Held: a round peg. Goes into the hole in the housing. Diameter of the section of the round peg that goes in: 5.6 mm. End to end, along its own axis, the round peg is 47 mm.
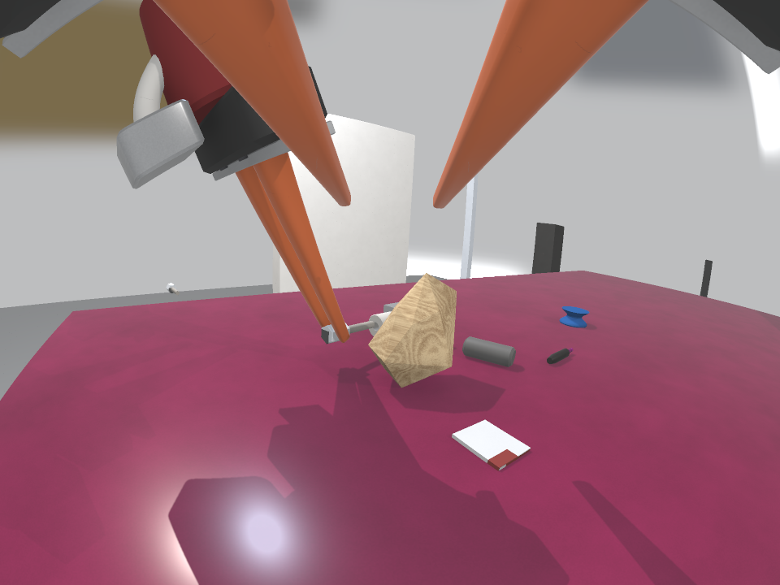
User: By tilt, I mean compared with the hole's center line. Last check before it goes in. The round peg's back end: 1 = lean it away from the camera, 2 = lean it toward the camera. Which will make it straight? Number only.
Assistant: 1
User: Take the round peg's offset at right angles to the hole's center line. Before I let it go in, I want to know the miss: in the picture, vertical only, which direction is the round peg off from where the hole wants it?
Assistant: Up
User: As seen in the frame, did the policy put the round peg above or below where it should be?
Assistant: Above
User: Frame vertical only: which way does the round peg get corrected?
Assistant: Toward the bottom
